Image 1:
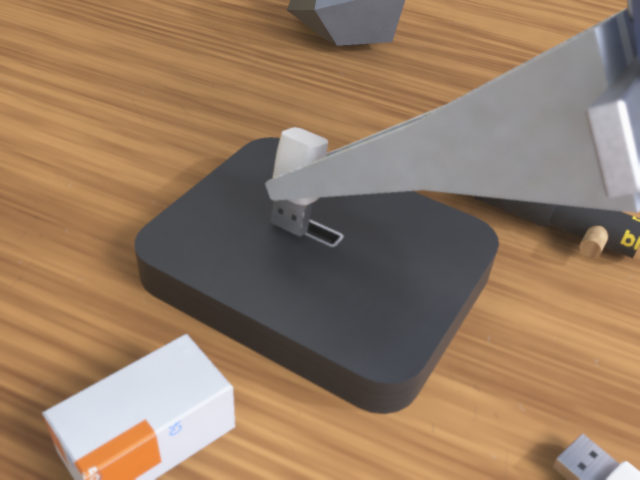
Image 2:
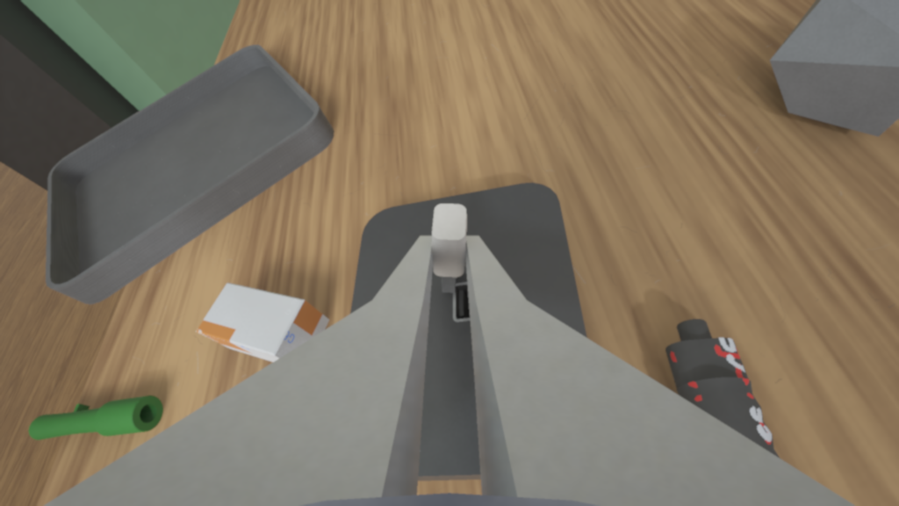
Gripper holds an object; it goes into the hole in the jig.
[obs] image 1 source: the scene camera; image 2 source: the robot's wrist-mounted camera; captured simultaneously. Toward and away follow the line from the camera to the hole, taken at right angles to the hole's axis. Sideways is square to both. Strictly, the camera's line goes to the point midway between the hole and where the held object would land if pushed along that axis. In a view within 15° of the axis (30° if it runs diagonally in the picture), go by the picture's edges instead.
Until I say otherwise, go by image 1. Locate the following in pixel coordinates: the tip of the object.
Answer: [288, 227]

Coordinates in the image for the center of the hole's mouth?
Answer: [320, 232]

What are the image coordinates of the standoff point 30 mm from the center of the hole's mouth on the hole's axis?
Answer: [325, 158]

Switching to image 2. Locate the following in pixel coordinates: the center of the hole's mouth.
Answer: [463, 301]

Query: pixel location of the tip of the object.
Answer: [449, 278]

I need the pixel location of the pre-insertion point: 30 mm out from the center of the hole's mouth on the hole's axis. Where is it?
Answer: [438, 254]

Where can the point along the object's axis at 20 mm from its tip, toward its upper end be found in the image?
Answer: [449, 245]

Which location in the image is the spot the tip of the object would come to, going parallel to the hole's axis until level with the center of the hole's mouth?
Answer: [450, 279]

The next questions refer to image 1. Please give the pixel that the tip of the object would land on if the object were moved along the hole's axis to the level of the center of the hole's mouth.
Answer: [288, 229]

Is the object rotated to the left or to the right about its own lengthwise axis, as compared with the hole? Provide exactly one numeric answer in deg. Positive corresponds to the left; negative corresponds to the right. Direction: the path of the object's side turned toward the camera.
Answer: 3

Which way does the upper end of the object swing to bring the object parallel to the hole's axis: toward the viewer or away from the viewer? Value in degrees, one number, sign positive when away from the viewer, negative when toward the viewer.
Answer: -13

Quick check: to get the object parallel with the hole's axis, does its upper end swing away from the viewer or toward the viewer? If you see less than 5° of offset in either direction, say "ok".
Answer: toward

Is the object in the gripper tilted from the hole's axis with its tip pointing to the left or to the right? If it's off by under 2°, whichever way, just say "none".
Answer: left

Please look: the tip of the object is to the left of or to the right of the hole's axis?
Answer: left

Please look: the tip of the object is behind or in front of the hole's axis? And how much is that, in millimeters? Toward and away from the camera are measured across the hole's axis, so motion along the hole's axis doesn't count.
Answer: 0.8 mm behind
